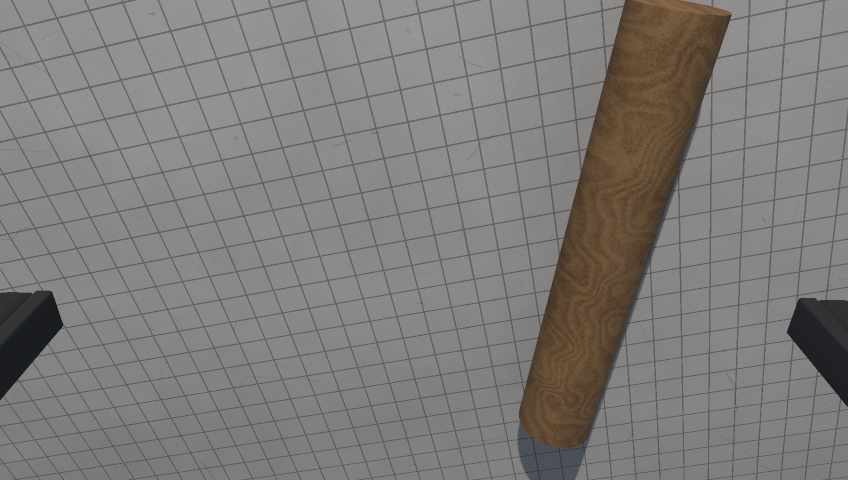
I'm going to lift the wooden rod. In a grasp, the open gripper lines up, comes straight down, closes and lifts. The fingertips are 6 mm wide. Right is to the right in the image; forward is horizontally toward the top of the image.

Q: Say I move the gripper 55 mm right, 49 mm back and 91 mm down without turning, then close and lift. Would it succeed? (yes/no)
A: yes

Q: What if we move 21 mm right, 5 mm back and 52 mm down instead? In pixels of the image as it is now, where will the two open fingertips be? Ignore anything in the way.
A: (283, 190) and (760, 194)

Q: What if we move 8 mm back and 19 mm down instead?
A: (127, 280) and (723, 286)

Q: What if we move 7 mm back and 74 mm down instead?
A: (218, 159) and (634, 163)
